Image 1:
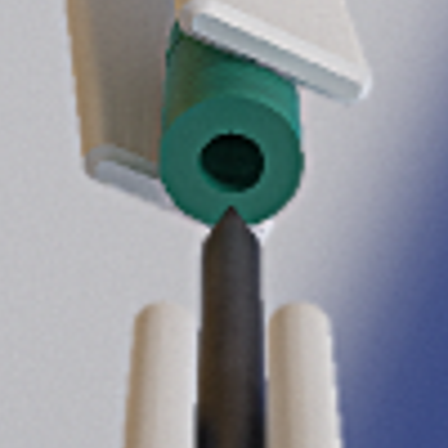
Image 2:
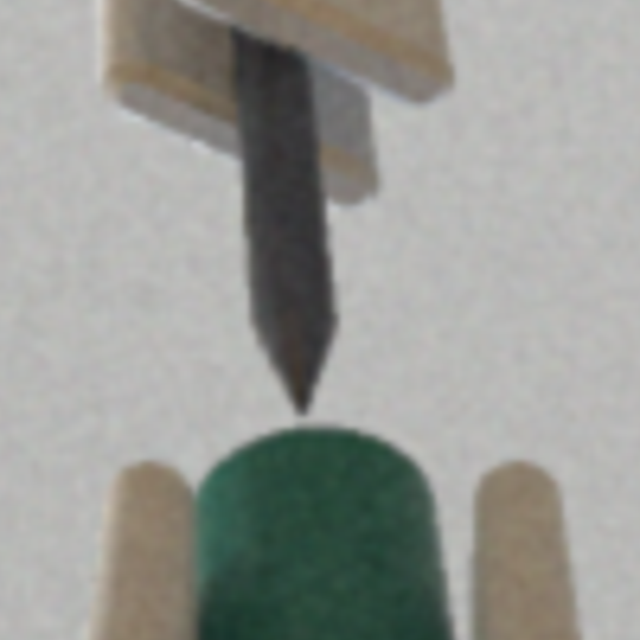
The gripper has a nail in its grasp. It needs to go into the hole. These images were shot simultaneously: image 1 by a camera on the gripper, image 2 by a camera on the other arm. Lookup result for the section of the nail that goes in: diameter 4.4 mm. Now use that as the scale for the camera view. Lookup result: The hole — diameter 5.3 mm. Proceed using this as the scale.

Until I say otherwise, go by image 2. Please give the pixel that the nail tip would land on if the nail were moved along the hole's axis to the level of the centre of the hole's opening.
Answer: (311, 523)
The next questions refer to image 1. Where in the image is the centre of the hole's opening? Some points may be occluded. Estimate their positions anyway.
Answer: (231, 163)
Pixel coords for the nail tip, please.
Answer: (231, 209)
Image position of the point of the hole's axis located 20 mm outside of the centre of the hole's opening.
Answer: (231, 290)
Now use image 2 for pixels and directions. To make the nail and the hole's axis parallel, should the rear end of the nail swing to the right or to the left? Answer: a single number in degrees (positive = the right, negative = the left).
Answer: 0
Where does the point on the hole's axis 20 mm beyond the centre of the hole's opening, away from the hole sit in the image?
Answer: (290, 261)
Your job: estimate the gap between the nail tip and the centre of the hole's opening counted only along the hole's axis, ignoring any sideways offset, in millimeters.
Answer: 8.0 mm
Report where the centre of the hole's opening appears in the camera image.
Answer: (312, 523)
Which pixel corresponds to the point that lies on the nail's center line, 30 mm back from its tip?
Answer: (272, 71)
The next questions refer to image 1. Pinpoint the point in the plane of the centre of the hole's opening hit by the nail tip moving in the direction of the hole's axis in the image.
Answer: (231, 162)
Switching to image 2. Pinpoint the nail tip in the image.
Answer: (302, 410)
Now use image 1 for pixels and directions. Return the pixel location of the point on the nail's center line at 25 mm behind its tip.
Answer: (231, 391)
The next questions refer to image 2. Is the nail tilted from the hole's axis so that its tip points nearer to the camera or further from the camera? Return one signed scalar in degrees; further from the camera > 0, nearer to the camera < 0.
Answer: 0
